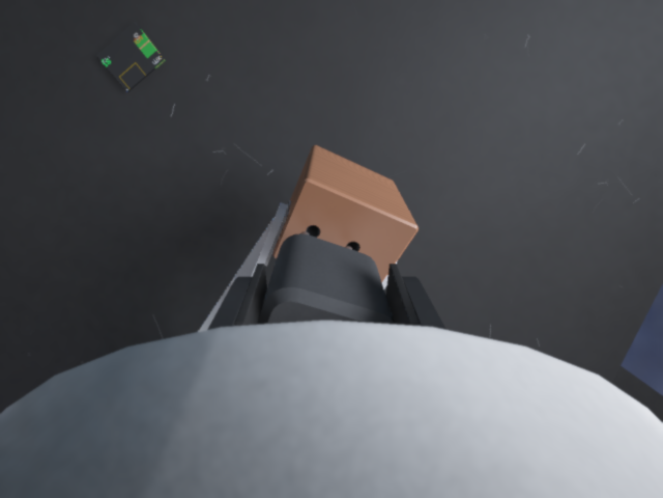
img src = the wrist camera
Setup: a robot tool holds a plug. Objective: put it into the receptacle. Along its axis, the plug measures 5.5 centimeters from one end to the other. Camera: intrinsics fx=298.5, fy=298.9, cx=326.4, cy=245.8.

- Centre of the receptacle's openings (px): (333, 239)
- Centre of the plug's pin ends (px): (326, 243)
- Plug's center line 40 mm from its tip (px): (326, 301)
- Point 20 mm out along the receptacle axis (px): (333, 266)
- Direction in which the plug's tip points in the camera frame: [-0.01, -0.44, 0.90]
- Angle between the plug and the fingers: 3°
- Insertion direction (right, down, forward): [0.01, -0.51, 0.86]

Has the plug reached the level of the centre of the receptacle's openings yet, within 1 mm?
No
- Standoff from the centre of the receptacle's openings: 5.2 mm
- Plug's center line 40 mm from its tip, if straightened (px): (323, 310)
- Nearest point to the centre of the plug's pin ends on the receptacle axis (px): (333, 245)
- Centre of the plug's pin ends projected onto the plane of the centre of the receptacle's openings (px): (326, 237)

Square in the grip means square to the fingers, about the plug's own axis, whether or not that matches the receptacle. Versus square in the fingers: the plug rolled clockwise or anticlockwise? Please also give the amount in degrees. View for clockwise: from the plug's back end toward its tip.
Clockwise, 21°

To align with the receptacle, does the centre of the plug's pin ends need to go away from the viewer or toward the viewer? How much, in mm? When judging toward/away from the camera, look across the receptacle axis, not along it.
Away, 1.3 mm

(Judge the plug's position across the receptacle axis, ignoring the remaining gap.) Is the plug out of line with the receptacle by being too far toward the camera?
Yes

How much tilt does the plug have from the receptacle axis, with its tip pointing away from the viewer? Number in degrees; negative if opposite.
5

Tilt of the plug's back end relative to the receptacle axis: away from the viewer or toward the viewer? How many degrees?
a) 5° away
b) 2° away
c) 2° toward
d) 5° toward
d

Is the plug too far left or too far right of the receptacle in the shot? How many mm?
Left, 3.1 mm

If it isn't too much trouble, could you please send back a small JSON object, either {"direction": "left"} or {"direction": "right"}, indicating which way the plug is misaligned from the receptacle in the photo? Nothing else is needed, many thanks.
{"direction": "left"}
